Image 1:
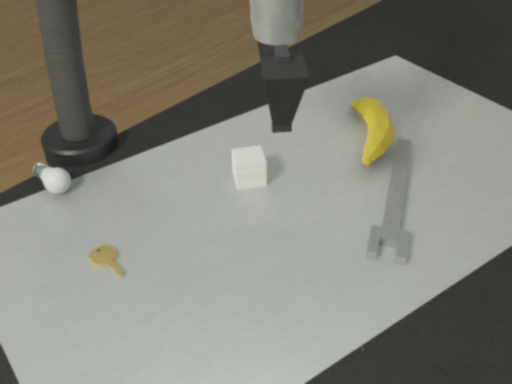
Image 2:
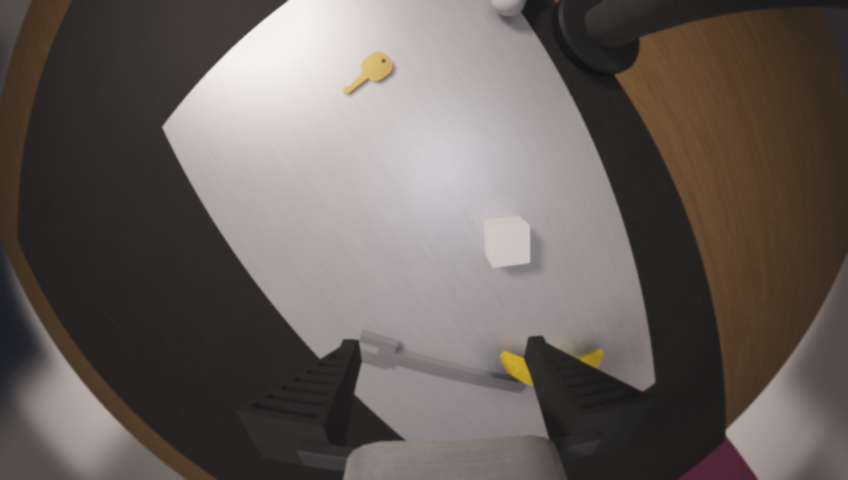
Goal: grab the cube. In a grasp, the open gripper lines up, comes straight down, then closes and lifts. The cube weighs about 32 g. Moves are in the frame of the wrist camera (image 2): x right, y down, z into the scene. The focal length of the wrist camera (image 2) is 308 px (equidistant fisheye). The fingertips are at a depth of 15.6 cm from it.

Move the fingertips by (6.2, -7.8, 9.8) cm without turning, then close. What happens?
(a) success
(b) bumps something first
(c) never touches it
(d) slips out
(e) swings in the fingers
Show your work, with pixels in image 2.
Open fingertips: (458, 218) and (557, 218)
Their height above the table: 1.7 cm
Way in: clear.
The fingers overlap it by 1.6 cm from their tips.
Width at the pads: 3.2 cm
Once gripped, the pads press on it head-on.
Weight: about 32 g
Center of mass: (506, 240), 1.6 cm horizontally from the middle of where it's gripped
The pads can hold that.
Answer: a
